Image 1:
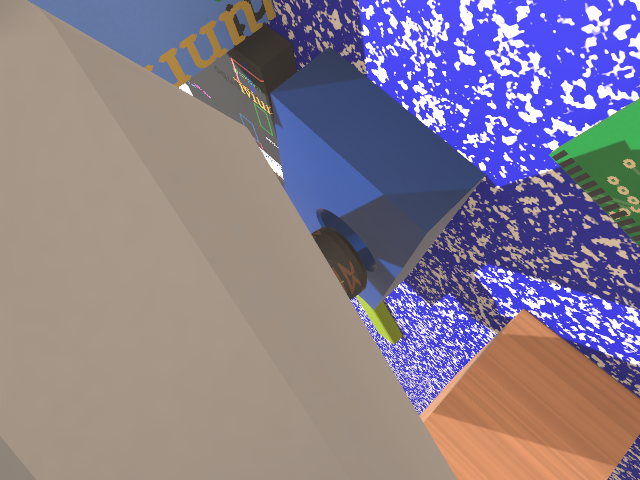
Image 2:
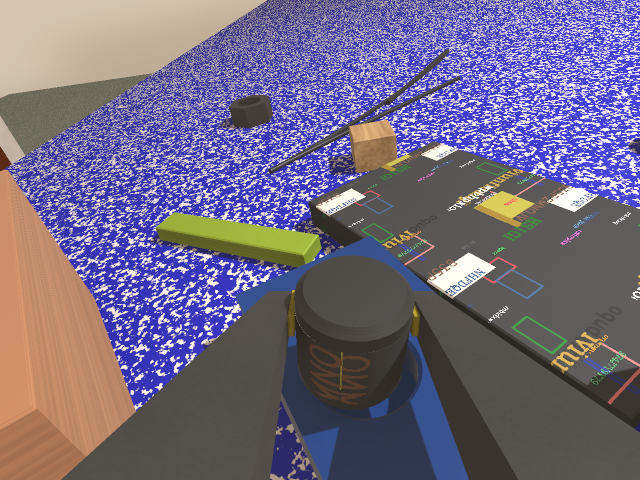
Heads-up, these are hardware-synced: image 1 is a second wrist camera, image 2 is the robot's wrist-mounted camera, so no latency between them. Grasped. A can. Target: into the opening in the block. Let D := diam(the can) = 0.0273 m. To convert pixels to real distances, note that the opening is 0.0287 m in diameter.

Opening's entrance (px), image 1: (345, 240)
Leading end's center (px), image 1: (346, 255)
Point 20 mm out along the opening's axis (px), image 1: (305, 277)
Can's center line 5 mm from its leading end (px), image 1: (335, 263)
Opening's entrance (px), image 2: (364, 366)
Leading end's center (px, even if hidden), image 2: (349, 366)
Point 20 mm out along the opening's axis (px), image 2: (357, 317)
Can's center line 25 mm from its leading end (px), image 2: (353, 298)
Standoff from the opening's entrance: 0.38 cm
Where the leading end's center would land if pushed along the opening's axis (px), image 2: (351, 374)
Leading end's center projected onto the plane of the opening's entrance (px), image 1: (354, 248)

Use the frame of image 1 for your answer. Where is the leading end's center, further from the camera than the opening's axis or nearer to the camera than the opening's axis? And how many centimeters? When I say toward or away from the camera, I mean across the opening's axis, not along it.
Nearer, 0.10 cm

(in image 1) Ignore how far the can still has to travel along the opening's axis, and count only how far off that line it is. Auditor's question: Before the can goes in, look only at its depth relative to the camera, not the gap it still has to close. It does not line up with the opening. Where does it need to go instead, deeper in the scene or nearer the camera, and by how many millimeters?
Deeper in the scene, 1.0 mm

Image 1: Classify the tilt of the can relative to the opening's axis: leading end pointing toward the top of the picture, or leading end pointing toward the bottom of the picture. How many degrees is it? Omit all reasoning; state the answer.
Down, 8 degrees

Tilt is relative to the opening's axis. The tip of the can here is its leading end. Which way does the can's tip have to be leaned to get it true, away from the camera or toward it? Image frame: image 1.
Toward

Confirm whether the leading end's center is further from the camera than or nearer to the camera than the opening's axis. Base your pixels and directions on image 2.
Nearer
